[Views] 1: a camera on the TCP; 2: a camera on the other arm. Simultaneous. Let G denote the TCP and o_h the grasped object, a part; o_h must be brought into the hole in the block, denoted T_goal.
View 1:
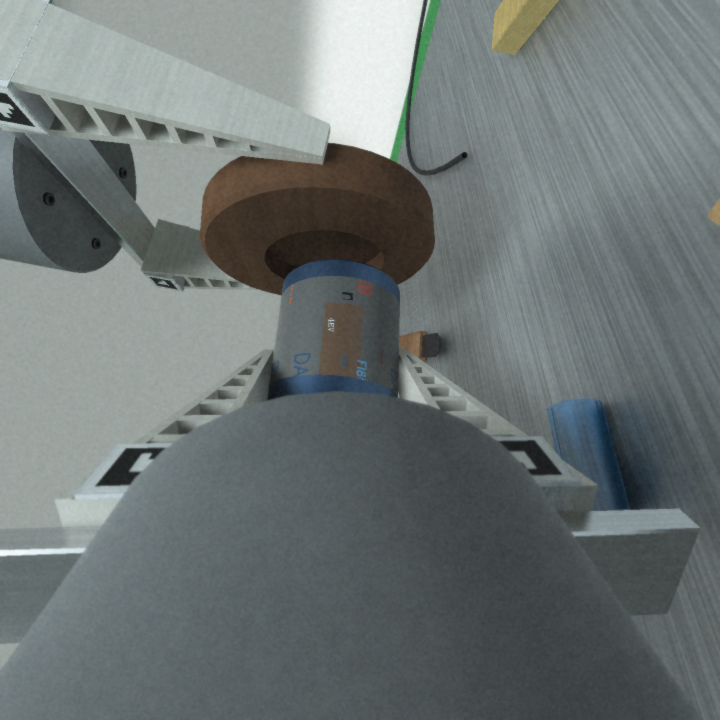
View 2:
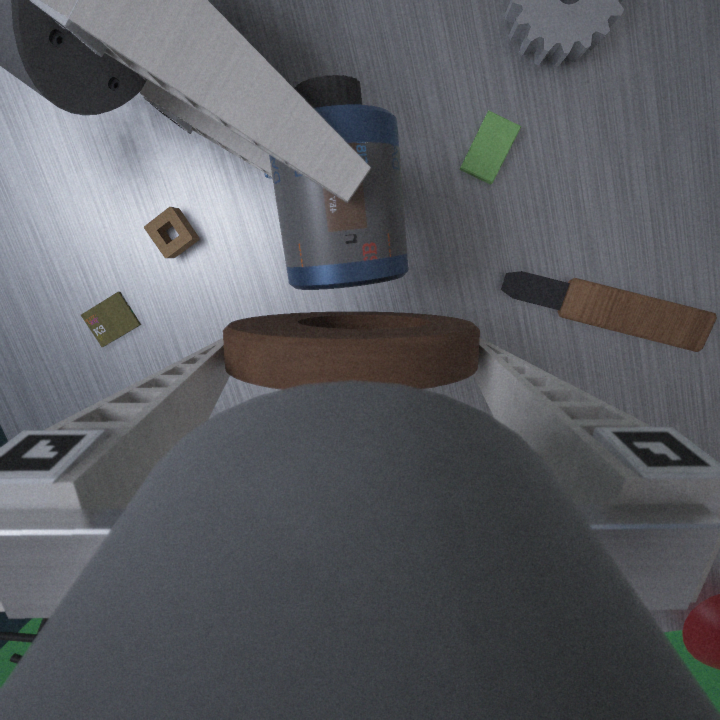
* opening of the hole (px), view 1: [325, 262]
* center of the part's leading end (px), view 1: [342, 289]
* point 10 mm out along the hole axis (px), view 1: [325, 283]
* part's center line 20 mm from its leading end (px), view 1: [338, 332]
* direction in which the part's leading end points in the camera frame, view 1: [0.06, -0.93, 0.36]
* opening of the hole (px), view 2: [363, 320]
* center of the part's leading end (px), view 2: [349, 281]
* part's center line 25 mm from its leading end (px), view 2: [341, 217]
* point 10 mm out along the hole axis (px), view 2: [364, 296]
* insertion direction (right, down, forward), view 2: [0.00, 0.98, 0.20]
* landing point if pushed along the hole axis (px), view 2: [349, 319]
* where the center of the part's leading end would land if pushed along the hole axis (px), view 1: [341, 256]

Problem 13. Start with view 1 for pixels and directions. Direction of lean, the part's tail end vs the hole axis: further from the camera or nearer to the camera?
nearer

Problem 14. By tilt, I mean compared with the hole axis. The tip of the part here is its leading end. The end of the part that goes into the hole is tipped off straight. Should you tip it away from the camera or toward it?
toward

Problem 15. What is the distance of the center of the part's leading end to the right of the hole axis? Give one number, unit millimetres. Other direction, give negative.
+7.4

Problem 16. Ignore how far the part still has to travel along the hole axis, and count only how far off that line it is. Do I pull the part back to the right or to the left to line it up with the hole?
left

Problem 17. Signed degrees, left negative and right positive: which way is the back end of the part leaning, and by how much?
-5°

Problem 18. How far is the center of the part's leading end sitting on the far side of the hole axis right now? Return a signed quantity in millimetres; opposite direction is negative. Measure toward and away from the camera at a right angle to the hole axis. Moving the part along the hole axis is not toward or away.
-6.0

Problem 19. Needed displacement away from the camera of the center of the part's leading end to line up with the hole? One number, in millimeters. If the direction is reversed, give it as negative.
+6.0
